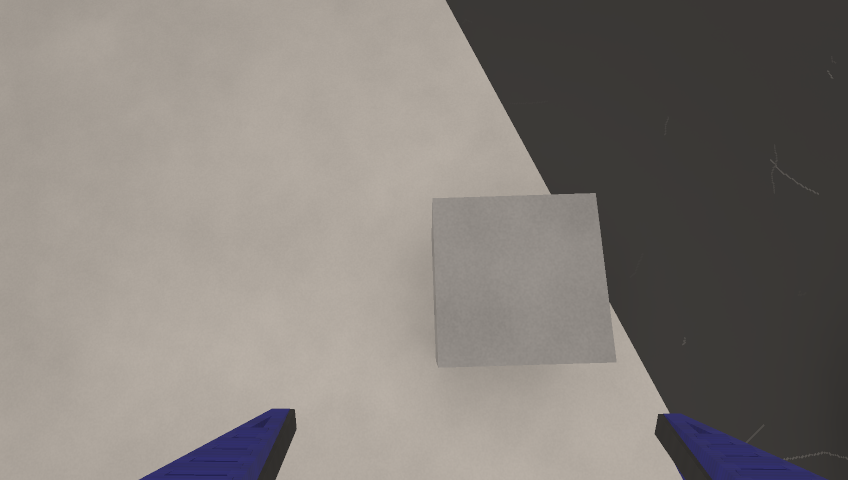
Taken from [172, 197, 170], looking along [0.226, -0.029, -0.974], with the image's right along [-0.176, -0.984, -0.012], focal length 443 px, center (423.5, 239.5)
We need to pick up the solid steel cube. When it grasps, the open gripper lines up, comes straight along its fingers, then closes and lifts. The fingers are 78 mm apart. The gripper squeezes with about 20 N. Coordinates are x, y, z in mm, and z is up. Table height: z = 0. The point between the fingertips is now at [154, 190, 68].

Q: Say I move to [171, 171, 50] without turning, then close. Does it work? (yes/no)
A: no

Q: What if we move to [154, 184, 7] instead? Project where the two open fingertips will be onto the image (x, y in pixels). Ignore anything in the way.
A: [364, 386] and [586, 389]

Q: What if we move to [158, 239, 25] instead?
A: [179, 411] and [430, 415]
